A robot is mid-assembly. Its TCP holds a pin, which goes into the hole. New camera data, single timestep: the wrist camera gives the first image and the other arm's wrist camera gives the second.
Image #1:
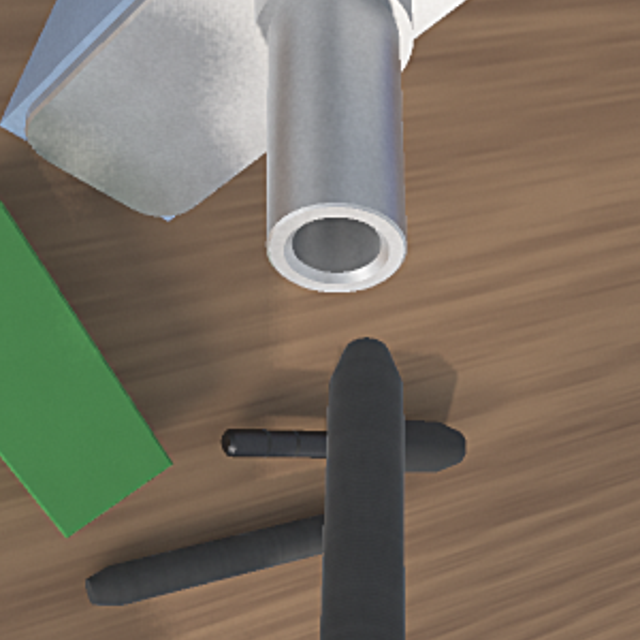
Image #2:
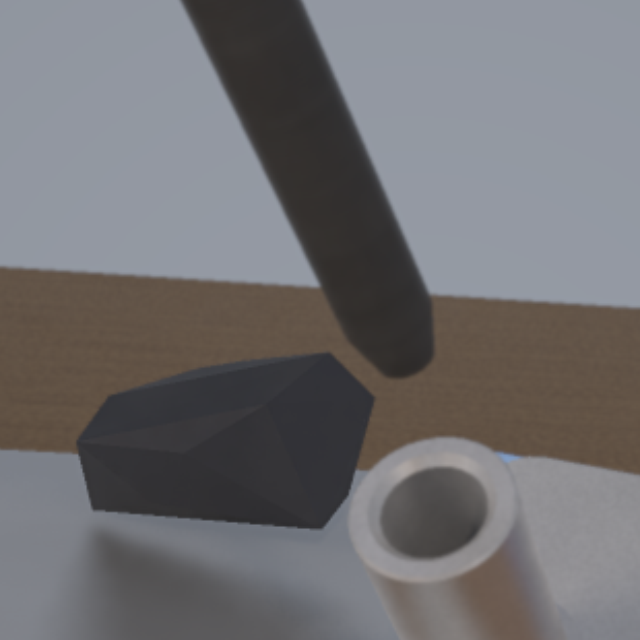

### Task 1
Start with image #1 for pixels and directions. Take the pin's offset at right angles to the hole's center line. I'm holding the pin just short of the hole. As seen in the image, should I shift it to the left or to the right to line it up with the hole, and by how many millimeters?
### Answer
To the left, 4 mm

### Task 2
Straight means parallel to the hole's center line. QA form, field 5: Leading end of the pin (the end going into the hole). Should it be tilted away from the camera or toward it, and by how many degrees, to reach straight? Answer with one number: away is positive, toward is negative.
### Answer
-13.1°

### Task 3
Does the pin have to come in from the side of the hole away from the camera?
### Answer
No

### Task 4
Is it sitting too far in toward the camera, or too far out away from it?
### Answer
Too far in toward the camera

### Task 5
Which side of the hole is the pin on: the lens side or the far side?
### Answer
the lens side

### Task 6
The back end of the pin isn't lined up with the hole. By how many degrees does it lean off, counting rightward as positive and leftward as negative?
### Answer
-1.7°
